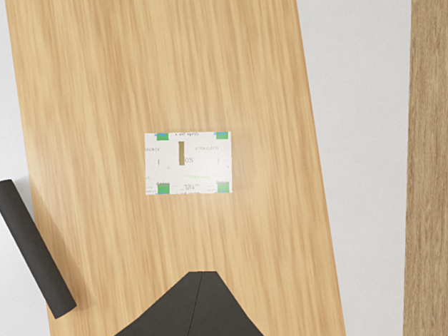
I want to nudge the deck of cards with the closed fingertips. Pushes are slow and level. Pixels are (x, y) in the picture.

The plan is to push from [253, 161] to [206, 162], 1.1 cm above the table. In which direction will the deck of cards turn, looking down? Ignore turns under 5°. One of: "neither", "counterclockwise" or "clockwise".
neither
